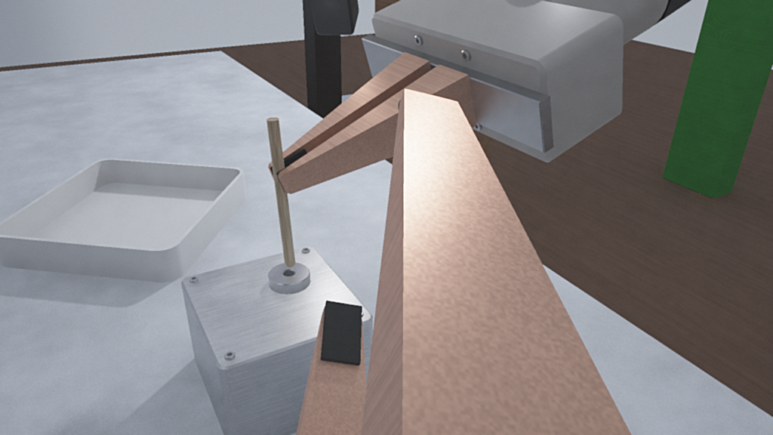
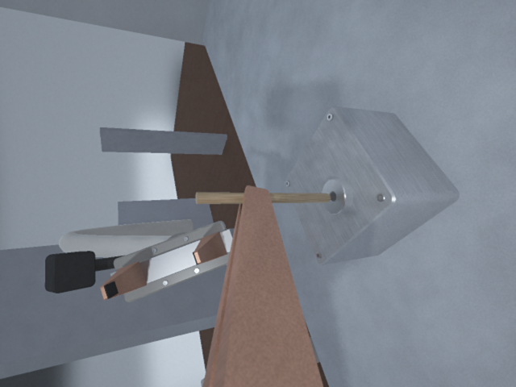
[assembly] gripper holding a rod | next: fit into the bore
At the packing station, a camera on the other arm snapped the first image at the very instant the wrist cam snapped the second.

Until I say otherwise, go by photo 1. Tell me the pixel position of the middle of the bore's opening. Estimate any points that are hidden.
(289,272)
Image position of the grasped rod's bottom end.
(290,266)
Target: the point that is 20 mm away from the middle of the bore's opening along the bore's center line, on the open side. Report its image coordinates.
(286,234)
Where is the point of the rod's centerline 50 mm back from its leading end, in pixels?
(278,163)
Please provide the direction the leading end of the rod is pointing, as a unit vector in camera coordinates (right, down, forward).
[0.03, 0.89, 0.46]
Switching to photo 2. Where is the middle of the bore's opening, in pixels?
(332,196)
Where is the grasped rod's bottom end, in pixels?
(329,197)
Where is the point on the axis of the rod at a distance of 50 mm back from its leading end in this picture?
(239,198)
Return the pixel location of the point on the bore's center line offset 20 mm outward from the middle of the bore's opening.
(300,198)
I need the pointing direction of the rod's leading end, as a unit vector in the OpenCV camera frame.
[0.91, 0.01, 0.42]
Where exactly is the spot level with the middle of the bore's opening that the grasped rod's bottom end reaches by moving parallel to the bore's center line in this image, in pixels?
(333,197)
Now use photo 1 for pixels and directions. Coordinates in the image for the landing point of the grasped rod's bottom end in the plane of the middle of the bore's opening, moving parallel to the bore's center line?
(290,271)
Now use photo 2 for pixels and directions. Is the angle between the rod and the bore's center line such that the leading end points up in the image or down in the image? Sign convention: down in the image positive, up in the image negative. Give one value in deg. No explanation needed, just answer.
2
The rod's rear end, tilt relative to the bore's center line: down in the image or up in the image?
up
